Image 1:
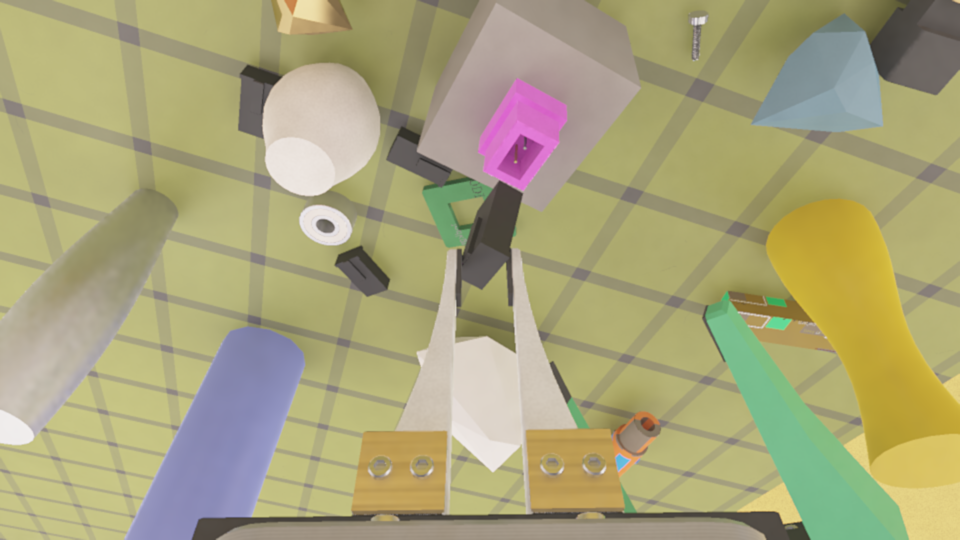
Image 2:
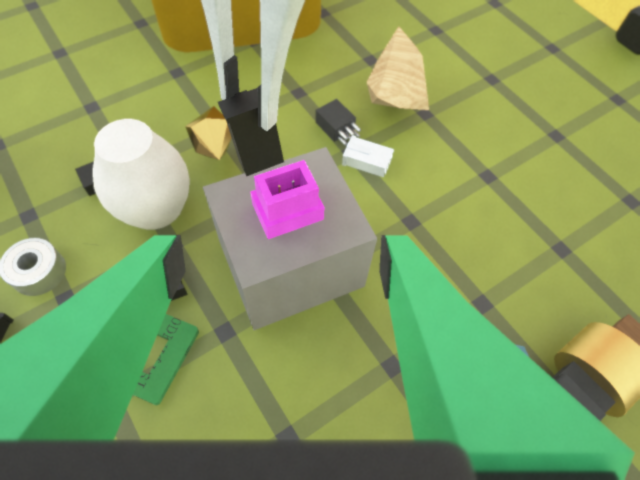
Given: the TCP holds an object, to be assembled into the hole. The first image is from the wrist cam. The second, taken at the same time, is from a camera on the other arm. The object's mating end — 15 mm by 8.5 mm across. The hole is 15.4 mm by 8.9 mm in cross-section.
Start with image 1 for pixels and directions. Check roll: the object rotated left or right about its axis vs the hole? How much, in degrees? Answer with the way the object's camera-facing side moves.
0°

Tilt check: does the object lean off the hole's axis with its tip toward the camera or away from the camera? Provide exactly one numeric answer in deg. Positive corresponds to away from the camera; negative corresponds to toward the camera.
-1

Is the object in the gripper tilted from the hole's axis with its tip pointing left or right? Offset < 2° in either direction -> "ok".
right

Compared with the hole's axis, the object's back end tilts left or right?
left

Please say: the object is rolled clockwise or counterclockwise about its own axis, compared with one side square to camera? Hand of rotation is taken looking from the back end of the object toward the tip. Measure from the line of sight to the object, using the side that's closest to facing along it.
clockwise

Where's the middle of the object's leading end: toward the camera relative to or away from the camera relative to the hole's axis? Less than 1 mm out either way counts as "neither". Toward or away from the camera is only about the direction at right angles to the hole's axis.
away

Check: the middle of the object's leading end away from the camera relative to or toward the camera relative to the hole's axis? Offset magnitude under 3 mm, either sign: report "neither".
away

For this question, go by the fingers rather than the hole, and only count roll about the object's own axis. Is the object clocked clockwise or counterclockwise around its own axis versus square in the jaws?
clockwise

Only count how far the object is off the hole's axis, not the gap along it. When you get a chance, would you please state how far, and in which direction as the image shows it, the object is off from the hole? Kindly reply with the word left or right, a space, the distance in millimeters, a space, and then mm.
left 5.4 mm

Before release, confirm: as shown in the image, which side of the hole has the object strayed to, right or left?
Left

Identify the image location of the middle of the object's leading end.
(499, 201)

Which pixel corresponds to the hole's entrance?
(520, 157)

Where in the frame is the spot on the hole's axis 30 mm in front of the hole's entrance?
(516, 217)

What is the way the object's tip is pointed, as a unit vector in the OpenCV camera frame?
[0.20, -0.70, 0.68]

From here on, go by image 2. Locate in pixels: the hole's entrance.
(286, 181)

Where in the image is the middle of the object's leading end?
(261, 162)

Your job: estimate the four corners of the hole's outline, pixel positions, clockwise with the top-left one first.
(264, 179), (299, 167), (308, 183), (272, 196)

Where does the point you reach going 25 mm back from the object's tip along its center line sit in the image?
(248, 111)

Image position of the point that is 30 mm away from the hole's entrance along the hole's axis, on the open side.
(283, 130)

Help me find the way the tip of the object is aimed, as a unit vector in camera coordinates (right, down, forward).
[0.08, 0.54, 0.84]

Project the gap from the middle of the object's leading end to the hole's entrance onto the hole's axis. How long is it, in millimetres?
14.5 mm

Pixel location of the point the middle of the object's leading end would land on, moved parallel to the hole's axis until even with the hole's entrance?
(264, 185)

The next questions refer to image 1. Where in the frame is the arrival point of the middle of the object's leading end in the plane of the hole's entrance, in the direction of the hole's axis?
(502, 174)

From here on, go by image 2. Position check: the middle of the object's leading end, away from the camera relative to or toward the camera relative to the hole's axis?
toward

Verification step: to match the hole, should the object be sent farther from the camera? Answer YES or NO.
YES

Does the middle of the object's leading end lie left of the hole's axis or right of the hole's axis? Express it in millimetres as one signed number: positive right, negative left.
-8.7

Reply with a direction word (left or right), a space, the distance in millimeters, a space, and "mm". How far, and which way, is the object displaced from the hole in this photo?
left 8.7 mm
